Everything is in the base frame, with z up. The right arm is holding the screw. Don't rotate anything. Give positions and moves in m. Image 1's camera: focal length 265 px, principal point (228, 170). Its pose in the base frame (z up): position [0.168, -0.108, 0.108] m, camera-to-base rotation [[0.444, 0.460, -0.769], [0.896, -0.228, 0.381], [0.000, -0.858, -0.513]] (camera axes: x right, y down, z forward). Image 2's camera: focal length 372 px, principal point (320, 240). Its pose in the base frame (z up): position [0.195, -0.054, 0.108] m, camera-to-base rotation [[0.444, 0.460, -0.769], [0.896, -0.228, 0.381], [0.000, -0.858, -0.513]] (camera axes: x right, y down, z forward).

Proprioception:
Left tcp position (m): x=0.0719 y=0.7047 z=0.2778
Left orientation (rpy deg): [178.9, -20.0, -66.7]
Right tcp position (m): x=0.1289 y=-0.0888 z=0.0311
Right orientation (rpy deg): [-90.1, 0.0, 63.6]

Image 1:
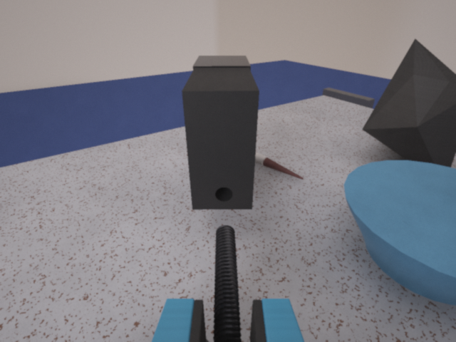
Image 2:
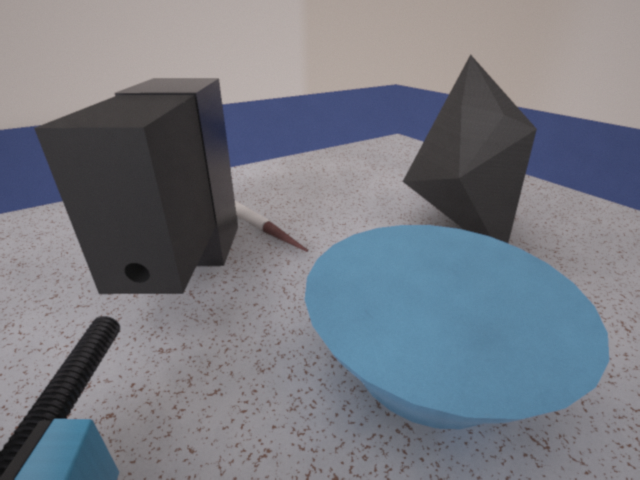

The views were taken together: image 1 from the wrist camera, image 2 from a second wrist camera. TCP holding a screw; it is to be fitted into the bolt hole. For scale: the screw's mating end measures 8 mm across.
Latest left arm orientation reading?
[178.9, -20.0, -66.7]
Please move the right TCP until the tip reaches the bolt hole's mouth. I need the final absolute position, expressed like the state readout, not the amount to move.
x=0.1074 y=-0.0791 z=0.0327
